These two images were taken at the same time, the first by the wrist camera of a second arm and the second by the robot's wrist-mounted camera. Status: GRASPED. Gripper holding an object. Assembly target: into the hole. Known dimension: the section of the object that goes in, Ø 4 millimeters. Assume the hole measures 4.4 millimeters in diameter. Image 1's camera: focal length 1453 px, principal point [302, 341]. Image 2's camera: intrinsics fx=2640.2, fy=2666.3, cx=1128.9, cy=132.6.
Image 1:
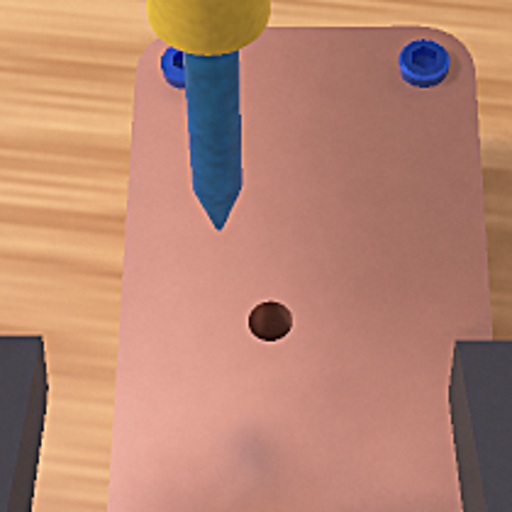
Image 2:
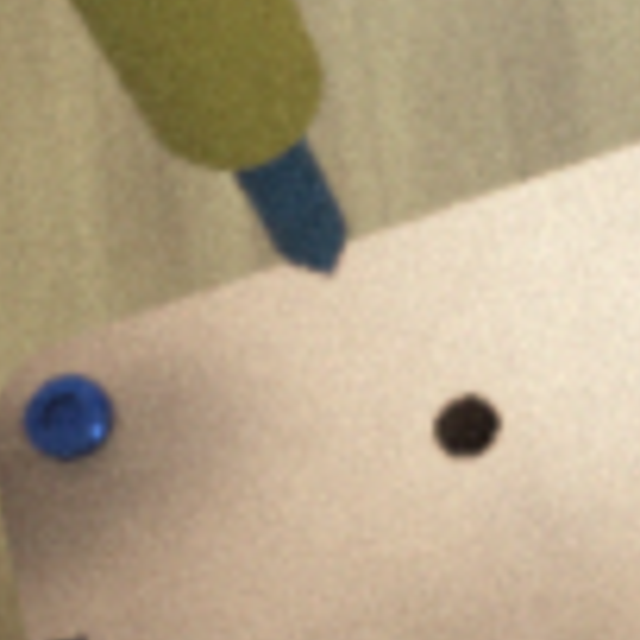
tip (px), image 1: [219, 227]
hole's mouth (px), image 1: [270, 321]
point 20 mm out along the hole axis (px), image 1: [262, 213]
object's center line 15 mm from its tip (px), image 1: [213, 111]
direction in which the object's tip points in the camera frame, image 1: [-0.02, 0.52, 0.86]
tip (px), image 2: [331, 272]
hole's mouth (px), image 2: [466, 427]
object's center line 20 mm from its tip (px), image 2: [257, 134]
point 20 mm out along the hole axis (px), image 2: [387, 322]
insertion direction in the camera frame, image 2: [-0.01, 0.39, 0.92]
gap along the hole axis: 21.1 mm
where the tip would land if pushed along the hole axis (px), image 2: [420, 387]
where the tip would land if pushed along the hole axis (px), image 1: [233, 340]
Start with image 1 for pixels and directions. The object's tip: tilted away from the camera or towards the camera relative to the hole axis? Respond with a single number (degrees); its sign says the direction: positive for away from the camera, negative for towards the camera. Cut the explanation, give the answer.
-4
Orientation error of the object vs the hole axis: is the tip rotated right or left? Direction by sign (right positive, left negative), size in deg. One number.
-3
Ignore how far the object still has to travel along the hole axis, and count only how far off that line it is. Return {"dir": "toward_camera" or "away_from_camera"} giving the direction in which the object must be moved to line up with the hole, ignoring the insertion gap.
{"dir": "away_from_camera"}
